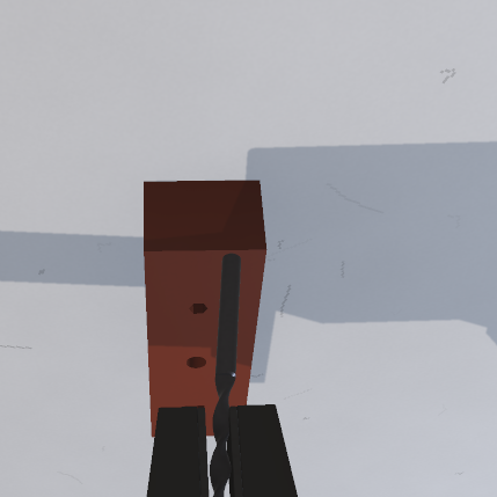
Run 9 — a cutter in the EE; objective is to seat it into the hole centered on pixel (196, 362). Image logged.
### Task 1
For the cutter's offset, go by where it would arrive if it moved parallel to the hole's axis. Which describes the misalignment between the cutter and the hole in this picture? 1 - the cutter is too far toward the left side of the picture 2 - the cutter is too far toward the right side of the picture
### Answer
2
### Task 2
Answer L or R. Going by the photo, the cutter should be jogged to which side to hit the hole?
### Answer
L
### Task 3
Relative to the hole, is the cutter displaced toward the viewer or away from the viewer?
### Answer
Toward the viewer
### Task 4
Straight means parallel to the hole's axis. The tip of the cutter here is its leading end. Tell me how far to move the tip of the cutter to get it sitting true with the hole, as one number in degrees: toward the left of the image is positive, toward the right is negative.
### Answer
5°
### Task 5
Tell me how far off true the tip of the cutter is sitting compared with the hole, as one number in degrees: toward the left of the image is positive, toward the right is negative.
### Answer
-5°
